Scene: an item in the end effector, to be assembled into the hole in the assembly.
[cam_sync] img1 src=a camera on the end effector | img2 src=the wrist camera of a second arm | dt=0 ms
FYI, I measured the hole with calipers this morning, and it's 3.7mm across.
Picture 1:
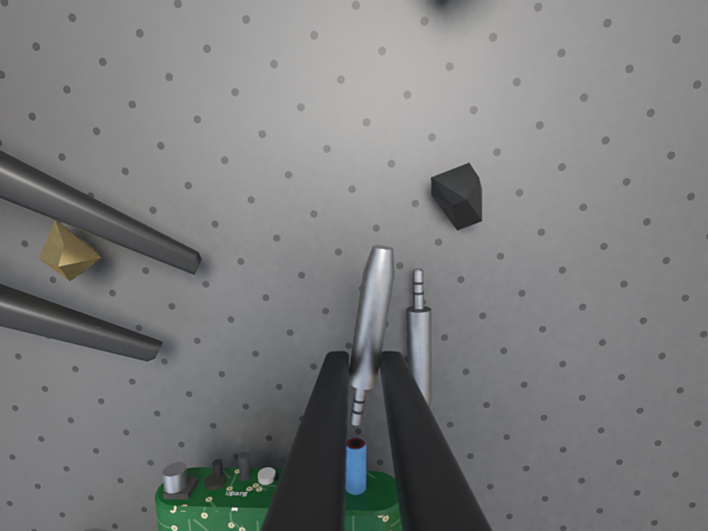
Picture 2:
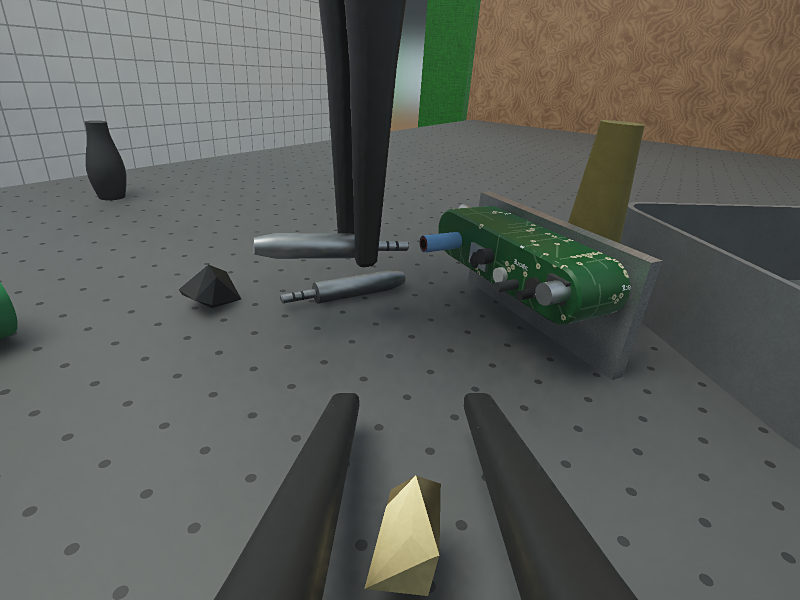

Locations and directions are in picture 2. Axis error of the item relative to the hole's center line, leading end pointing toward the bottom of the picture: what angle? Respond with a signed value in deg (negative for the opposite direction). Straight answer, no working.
6
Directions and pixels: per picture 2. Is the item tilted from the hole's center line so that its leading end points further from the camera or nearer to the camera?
Nearer
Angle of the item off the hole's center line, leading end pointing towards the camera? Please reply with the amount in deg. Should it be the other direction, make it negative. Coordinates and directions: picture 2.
6
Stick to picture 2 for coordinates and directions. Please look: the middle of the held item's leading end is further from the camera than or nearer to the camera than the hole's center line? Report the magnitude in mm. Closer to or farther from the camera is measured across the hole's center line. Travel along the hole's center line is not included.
0 mm
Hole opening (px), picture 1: (355,443)
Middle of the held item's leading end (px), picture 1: (355,423)
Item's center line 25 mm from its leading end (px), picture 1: (367,346)
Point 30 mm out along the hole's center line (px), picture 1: (355,348)
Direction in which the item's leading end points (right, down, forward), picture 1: [-0.13, 0.96, 0.26]
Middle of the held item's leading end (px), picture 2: (407,246)
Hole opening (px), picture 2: (423,244)
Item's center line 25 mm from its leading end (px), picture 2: (340,246)
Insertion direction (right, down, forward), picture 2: [0.89, -0.16, 0.44]
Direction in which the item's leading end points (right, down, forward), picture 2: [0.93, -0.04, 0.35]
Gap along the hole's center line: 7 mm
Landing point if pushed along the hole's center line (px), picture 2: (423,244)
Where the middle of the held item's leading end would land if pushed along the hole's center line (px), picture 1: (355,443)
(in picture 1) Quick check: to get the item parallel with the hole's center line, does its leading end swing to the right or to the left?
Right
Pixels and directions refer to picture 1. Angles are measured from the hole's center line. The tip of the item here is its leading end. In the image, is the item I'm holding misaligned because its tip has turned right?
No
